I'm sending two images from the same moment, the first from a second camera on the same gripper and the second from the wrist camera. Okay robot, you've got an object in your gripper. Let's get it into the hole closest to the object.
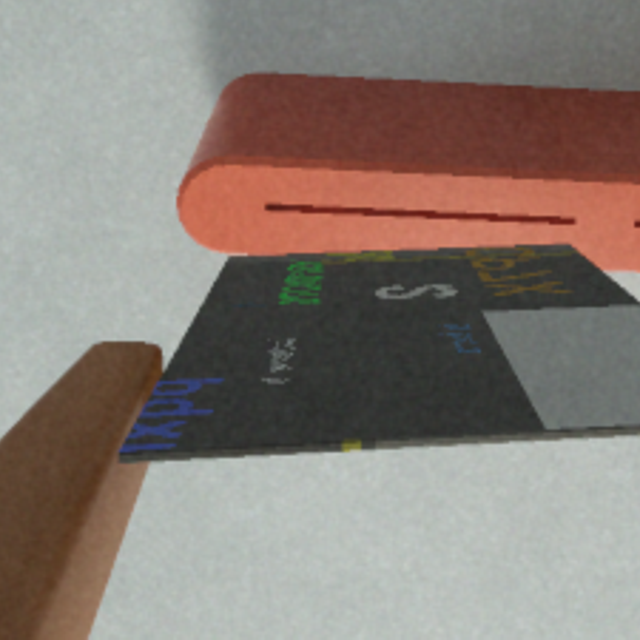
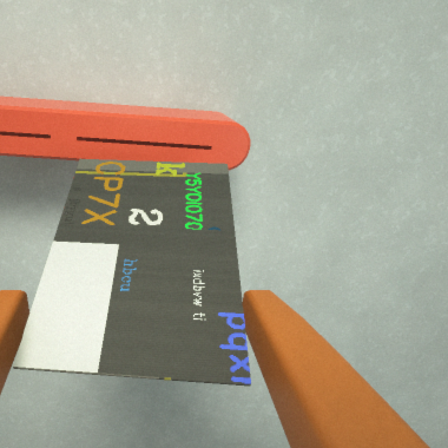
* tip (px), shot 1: (401, 252)
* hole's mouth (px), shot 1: (421, 214)
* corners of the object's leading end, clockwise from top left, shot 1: (238, 255), (560, 243), (560, 249), (238, 261)
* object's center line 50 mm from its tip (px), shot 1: (425, 330)
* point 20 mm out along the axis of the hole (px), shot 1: (421, 277)
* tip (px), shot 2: (152, 161)
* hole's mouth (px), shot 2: (144, 143)
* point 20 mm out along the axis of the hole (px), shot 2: (144, 153)
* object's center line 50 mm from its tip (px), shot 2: (141, 261)
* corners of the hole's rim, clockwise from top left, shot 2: (78, 136), (209, 145), (209, 149), (78, 140)
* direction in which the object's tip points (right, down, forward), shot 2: [0.09, -0.76, 0.65]
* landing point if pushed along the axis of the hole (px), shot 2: (151, 152)
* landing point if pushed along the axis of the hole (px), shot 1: (402, 196)
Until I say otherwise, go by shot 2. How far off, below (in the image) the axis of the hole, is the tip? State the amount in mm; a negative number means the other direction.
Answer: +3.5
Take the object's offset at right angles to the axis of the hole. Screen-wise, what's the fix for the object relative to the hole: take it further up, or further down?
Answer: Take it further up on the screen.
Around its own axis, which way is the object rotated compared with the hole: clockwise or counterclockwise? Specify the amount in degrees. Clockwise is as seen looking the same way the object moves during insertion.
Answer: counterclockwise, 4°
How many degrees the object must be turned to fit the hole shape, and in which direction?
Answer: 4° clockwise
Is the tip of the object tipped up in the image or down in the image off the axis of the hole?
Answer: up
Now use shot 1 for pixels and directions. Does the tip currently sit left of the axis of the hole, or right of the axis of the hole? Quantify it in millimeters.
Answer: left, 3.2 mm
